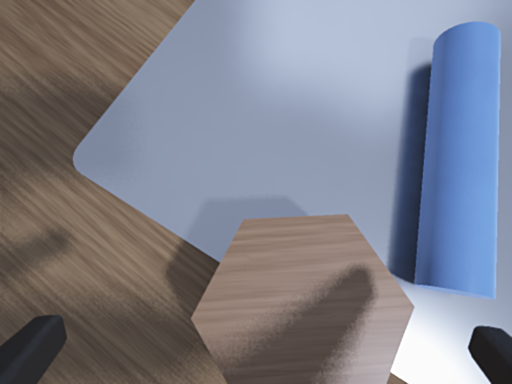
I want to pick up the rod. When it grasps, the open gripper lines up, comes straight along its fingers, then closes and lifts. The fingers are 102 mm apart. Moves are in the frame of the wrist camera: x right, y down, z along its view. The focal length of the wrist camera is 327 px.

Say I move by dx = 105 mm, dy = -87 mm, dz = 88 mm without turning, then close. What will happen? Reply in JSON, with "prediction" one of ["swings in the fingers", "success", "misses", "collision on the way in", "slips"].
{"prediction": "success"}

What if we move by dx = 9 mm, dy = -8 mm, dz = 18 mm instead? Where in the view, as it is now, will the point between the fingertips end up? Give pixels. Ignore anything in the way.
[295, 282]

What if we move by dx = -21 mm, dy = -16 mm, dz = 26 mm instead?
[200, 251]
